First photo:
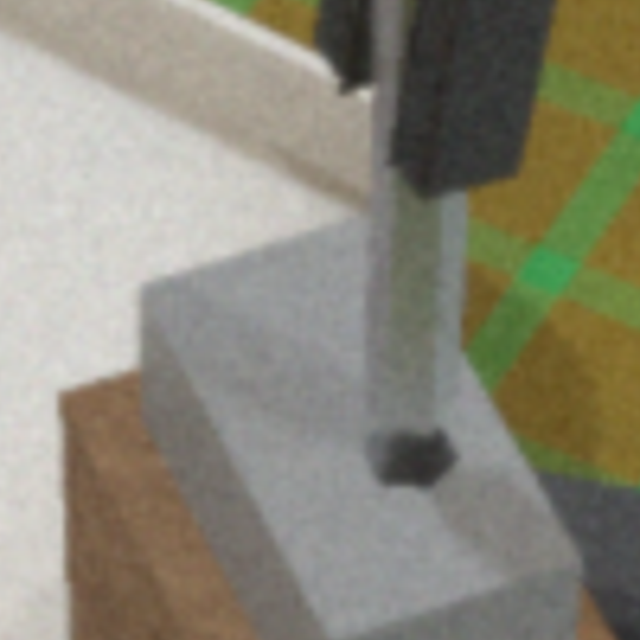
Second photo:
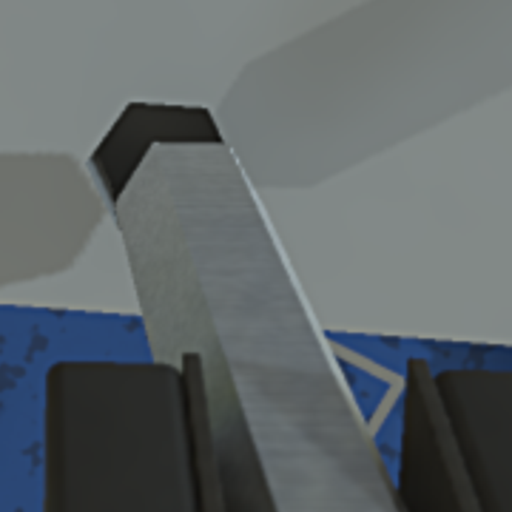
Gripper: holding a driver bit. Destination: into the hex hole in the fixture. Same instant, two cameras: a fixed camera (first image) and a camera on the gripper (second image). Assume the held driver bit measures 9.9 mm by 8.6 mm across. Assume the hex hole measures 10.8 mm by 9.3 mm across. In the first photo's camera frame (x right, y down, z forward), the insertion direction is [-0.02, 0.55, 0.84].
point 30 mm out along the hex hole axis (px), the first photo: (416, 259)
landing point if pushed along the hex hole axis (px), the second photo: (181, 178)

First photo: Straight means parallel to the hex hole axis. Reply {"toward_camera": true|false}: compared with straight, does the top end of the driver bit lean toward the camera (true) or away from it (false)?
{"toward_camera": false}

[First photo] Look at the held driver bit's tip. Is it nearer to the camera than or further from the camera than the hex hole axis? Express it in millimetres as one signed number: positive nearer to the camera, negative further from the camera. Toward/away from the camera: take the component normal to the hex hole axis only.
-1.4

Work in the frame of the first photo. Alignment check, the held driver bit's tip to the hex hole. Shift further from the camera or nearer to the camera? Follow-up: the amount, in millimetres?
1.4 mm nearer
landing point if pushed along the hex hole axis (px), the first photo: (408, 442)
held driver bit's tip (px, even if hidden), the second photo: (187, 202)
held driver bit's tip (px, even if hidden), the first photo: (410, 406)
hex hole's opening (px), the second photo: (162, 169)
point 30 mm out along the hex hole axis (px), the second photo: (198, 317)
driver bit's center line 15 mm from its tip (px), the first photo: (414, 305)
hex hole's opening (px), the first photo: (409, 452)
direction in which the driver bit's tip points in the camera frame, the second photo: [0.02, -0.23, 0.97]
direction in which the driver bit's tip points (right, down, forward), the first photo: [-0.03, 0.58, 0.81]

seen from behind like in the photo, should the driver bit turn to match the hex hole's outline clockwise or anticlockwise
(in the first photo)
clockwise
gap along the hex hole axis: 5.7 mm
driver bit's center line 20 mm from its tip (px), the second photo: (227, 310)
